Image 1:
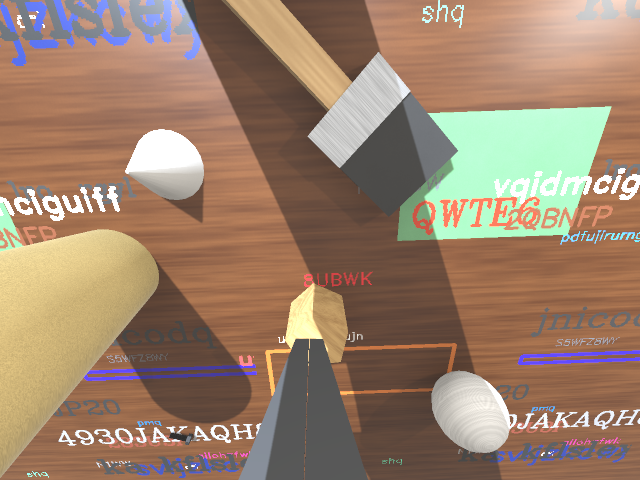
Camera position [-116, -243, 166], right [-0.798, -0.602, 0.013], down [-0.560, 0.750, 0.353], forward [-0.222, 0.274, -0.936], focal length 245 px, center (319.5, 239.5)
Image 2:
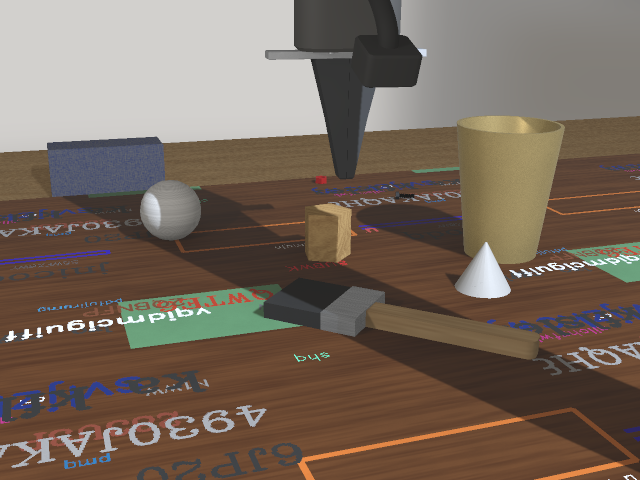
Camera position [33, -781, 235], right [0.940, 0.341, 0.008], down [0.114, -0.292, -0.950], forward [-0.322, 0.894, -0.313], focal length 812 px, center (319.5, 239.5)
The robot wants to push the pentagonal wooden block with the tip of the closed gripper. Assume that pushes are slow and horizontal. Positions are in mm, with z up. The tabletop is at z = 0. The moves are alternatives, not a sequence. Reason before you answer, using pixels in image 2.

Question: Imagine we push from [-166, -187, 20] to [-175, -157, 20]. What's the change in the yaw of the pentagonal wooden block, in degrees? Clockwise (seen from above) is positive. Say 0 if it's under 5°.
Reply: Center of mass: [326, 232]
Path: [336, 250] to [337, 238]
Looking along the push, its line passes 10 mm right of the center of mass.
Pushing on the right turns it counterclockwise.
Answer: -17

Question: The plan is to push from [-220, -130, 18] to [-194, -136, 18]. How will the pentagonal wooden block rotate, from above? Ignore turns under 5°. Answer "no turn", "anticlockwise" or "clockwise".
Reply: Center of mass: [326, 232]
Path: [300, 226] to [325, 231]
Looking along the push, its line passes 10 mm left of the center of mass.
Pushing on the left turns it clockwise.
Answer: clockwise

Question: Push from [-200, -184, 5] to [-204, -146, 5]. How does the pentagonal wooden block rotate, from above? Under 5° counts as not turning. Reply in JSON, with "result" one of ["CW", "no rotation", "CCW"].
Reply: Center of mass: [326, 232]
Path: [299, 261] to [310, 247]
Looking along the push, its line passes 15 mm left of the center of mass.
Pushing on the left turns it clockwise.
Answer: {"result": "CW"}
